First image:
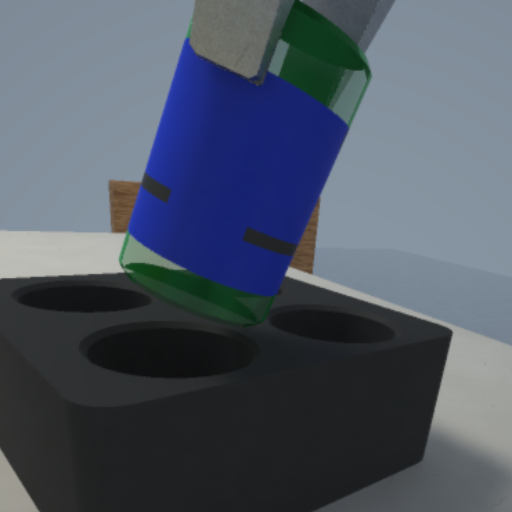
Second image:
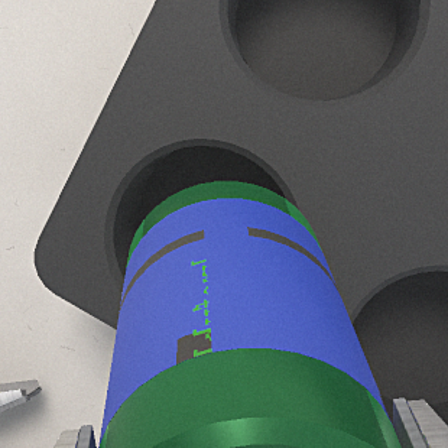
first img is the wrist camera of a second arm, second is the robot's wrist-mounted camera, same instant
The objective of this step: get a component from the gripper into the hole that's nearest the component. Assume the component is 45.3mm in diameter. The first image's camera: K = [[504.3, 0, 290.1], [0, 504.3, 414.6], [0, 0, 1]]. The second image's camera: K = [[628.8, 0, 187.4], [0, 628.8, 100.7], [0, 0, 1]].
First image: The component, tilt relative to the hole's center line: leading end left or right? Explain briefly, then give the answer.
Leading end at [193, 293]
50 mm back along its center line: [259, 118]
If it were straight, that would be at [194, 98]
The difference has a component of 64.4 px right
At about 3.91 px/mm, that's 64.4 / 3.91 = 16.5 mm
Its back end leans asin(16.5 / 50) = 19° that way, so its leading end points left
Answer: Left

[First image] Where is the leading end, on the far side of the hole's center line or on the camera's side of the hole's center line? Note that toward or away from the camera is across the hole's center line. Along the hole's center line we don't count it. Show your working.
The first image: leading end at [193, 293], hole at [173, 345]
The second image: leading end at [223, 265], hole at [202, 239]
Let g be the gap along the axis, d the offset away from the first image's camera, and s the offset to the right in the first image
s ≈ 6.0 mm
In the first image it looks 15.4 mm out along the axis: 0.95 g + 0.32 d - 0.01 s = 15.4
In the second image it looks 2.6 mm out along the axis: 0.24 g - 0.86 d + 0.45 s = 2.6
Solving: g = 14.8 mm, d = 4.3 mm
Answer: Far side

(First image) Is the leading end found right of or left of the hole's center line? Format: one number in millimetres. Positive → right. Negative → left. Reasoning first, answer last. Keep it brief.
Leading end at [193, 293], hole at [173, 345]
Gap along the axis ≈ 14.8 mm
Pushed straight in, it lands at [193, 341]
Its miss has a component of 20.1 px right
Scale that way ≈ 3.34 px/mm
Offset = 20.1 / 3.34 = 6.0 mm
Answer: 6.0
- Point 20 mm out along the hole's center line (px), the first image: [172, 278]
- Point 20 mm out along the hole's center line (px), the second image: [191, 258]
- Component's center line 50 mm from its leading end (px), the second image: [243, 435]
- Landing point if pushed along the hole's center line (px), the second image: [228, 250]

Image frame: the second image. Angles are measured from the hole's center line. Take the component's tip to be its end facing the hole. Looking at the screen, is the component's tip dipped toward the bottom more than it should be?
No

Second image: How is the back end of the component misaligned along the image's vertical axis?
Tilted down
